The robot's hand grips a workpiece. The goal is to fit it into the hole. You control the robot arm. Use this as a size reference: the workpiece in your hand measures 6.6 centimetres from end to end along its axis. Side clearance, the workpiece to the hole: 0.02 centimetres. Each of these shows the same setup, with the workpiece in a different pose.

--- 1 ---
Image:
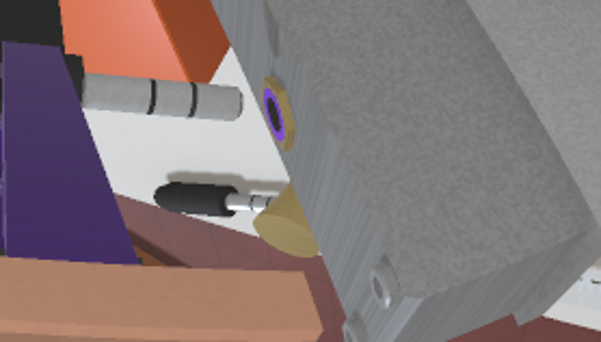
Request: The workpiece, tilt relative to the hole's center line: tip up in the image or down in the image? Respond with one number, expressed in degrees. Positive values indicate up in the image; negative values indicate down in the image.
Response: -19

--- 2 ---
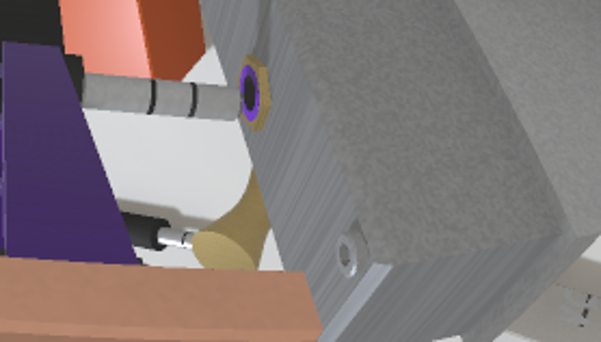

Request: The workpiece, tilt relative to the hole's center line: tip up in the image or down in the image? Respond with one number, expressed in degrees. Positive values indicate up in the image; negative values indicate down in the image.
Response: -9

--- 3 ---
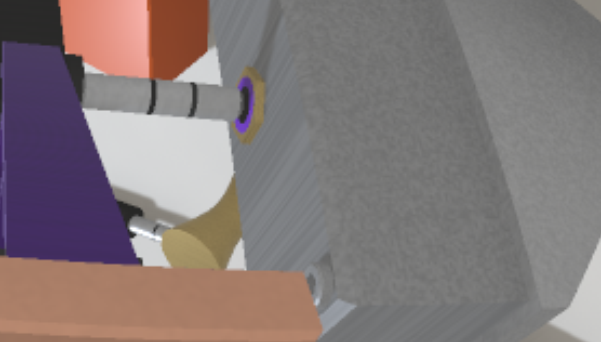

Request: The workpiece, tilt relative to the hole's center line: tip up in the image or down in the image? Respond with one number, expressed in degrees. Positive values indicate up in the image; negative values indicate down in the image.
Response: 0

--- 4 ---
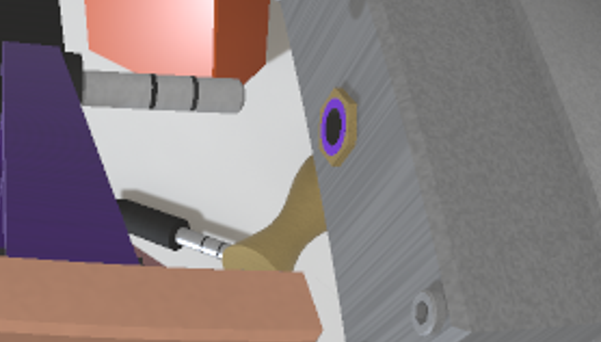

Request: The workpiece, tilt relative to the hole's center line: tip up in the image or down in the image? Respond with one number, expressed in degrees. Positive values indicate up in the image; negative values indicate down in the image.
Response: +2

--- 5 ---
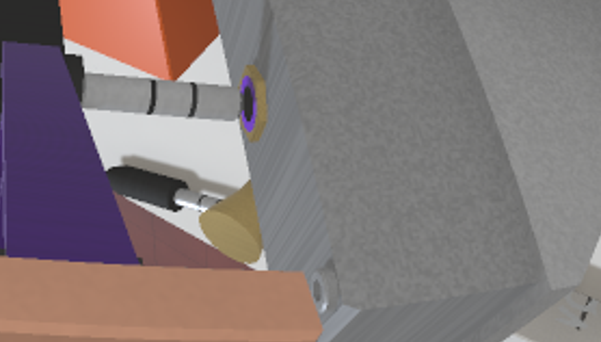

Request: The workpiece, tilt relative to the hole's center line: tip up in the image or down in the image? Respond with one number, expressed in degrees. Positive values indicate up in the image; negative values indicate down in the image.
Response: -7

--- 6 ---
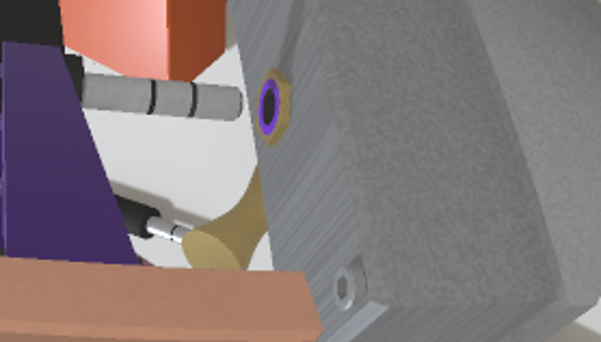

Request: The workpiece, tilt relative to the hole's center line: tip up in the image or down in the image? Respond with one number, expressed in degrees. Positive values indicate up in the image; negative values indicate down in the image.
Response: -1

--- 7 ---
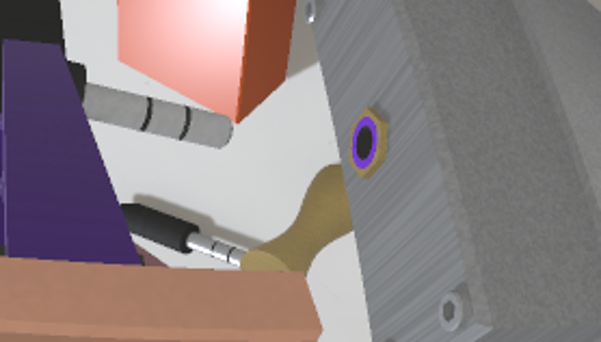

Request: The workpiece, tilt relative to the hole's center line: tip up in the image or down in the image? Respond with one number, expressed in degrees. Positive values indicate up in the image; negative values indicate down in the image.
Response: -6

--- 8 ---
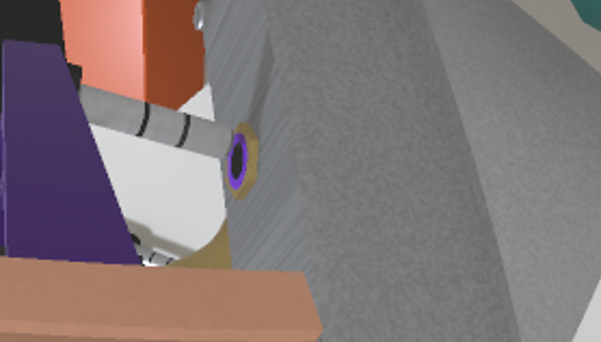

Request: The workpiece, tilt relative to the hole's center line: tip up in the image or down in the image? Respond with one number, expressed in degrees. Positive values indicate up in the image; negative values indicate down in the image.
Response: -10
